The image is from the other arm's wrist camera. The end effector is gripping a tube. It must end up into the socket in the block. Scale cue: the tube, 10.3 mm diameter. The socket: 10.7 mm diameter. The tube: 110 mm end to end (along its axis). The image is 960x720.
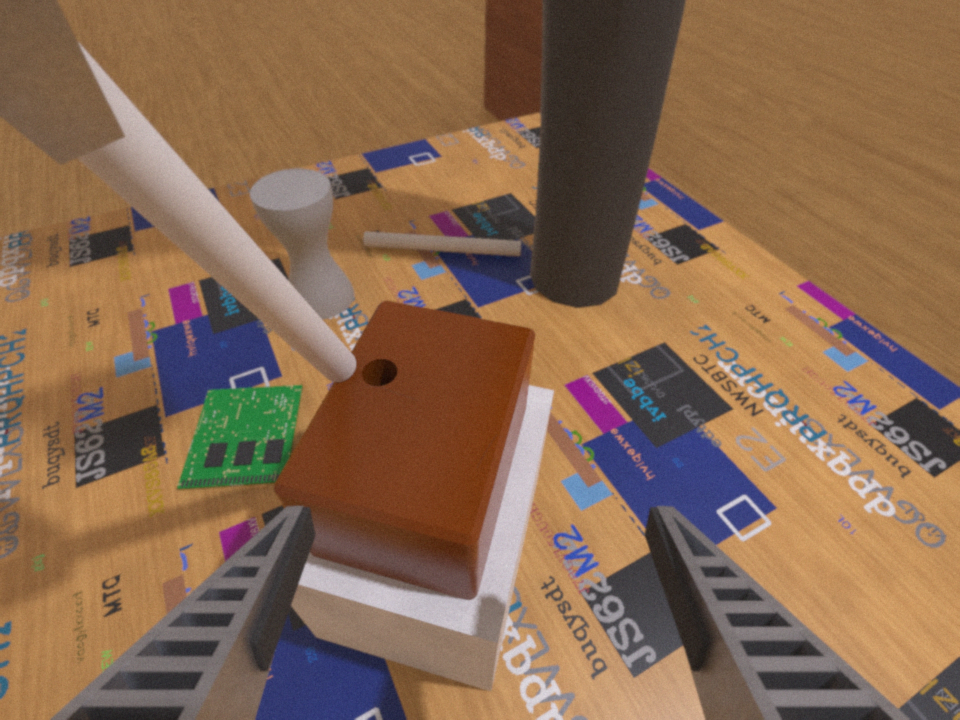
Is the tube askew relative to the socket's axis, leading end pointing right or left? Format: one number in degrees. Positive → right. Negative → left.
12

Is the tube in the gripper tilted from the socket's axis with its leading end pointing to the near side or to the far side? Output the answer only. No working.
Far side

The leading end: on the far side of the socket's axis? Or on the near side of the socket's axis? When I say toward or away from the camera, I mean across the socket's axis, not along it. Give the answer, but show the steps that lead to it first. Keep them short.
Leading end at (339, 365), socket at (379, 372)
Gap along the axis ≈ 2.0 mm
Pushed straight in, it lands at (340, 370)
Its miss has a component of 11.1 px to the far side
Scale that way ≈ 2.5 px/mm
Offset = 11.1 / 2.5 = 4.4 mm
Final answer: Far side

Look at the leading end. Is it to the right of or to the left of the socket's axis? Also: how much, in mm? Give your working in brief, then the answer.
Leading end at (339, 365), socket at (379, 372)
Gap along the axis ≈ 2.0 mm
Pushed straight in, it lands at (340, 370)
Its miss has a component of 37.5 px left
Scale that way ≈ 3.43 px/mm
Offset = 37.5 / 3.43 = 10.9 mm
Final answer: Left, 10.9 mm

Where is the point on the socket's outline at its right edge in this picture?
(397, 368)

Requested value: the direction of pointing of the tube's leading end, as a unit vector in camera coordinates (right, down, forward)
[0.10, 0.35, 0.93]

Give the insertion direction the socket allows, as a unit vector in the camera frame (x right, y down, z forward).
[-0.01, 0.66, 0.75]

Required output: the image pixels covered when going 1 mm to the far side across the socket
2.5

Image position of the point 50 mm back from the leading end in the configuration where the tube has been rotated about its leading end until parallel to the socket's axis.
(297, 220)
